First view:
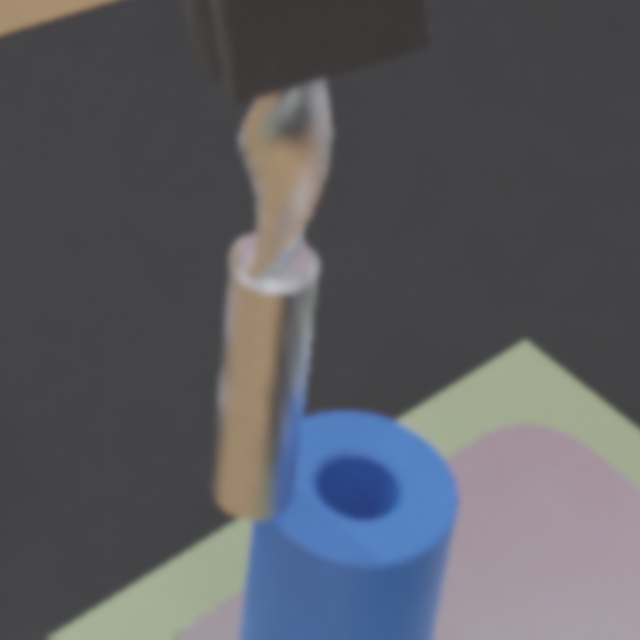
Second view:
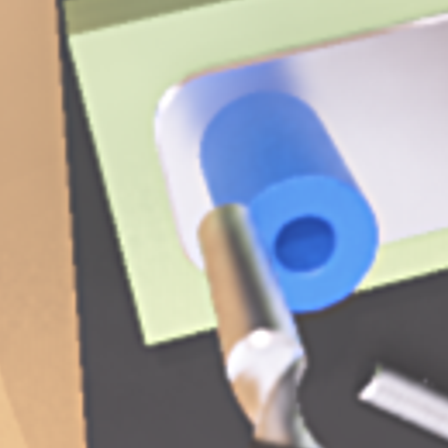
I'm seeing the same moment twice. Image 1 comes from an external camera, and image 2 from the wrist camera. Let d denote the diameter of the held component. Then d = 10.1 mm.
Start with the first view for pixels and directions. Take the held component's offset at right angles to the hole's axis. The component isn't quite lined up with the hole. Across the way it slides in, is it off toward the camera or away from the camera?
toward

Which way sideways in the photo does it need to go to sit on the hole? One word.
right
